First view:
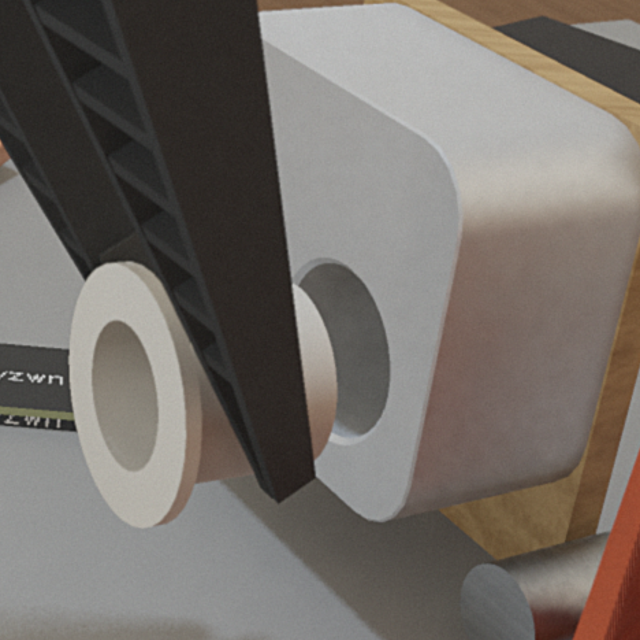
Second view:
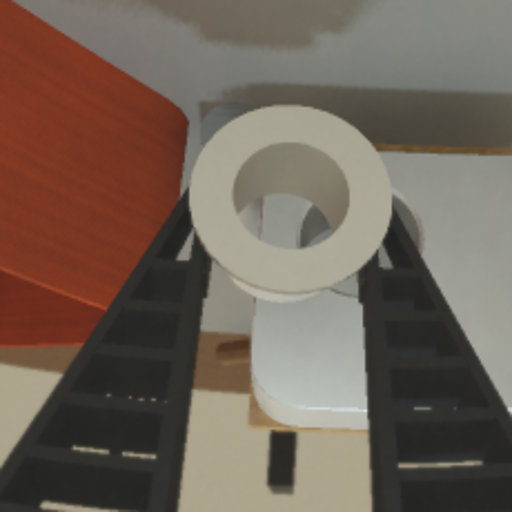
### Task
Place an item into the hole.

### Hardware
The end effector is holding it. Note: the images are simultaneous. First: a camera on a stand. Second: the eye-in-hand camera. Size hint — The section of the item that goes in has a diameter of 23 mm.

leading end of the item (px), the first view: [286, 373]
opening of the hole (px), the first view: [332, 351]
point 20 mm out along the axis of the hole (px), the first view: [206, 373]
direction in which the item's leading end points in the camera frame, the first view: [0.89, -0.12, 0.43]
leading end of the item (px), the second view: [282, 239]
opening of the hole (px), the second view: [360, 236]
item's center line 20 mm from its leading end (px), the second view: [290, 199]
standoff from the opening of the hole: 18.9 mm
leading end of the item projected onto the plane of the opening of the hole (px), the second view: [281, 270]
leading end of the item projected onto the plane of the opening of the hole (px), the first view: [409, 350]
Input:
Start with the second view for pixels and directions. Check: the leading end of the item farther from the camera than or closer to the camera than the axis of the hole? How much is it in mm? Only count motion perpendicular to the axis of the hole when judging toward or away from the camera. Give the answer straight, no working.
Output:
closer, 9.5 mm
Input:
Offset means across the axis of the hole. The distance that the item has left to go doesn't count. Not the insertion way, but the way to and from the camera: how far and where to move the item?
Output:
9.5 mm farther from the camera
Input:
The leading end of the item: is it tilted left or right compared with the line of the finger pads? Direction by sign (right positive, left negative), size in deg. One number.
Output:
-3
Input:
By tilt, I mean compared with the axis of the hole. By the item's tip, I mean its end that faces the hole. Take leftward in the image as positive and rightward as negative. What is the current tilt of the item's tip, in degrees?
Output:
3°
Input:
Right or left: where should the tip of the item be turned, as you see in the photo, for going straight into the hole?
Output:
right
